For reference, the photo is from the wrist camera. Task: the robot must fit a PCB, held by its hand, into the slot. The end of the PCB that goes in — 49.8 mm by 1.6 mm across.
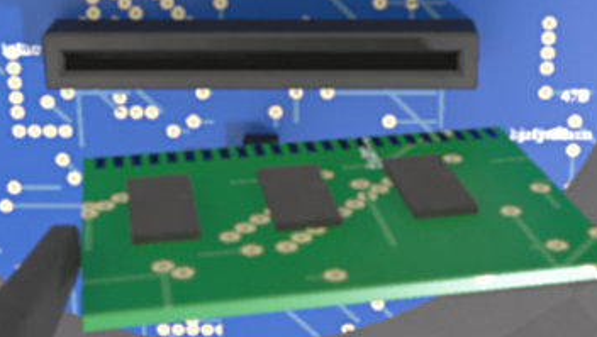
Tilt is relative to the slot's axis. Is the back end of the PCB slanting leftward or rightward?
It slants rightward.

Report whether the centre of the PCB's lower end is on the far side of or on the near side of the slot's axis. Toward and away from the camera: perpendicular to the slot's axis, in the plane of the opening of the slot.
far side

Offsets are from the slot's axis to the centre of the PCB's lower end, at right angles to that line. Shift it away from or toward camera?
Toward

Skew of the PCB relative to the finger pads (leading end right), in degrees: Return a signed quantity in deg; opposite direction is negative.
-12

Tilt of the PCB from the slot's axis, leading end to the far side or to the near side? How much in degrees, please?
4° to the far side

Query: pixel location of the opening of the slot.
(260, 62)

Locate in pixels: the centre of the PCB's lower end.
(298, 147)

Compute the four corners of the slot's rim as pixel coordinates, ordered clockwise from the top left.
(61, 53), (459, 53), (459, 72), (63, 72)

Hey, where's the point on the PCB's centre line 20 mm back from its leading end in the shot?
(330, 215)

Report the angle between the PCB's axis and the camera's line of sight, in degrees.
23

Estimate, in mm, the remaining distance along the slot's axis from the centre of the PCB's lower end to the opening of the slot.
14.5 mm

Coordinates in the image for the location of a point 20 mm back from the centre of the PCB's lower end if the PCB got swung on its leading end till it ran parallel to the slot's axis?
(290, 222)

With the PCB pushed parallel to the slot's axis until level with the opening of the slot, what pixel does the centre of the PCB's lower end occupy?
(302, 104)

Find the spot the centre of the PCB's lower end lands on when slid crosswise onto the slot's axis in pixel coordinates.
(252, 102)

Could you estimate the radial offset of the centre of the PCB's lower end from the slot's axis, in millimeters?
7.7
